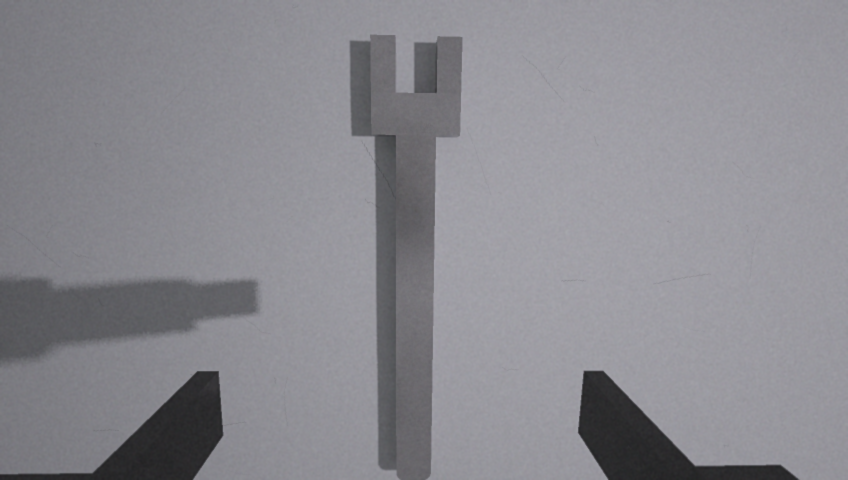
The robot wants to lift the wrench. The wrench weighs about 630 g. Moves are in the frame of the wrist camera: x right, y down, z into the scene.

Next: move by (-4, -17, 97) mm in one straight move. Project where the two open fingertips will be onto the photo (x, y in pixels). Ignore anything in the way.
(310, 290) and (499, 292)

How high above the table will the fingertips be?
37 mm

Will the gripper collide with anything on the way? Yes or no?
No

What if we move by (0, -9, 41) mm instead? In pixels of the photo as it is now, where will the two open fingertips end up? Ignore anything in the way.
(278, 332) and (537, 332)

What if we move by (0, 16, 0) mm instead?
(223, 461) and (578, 457)
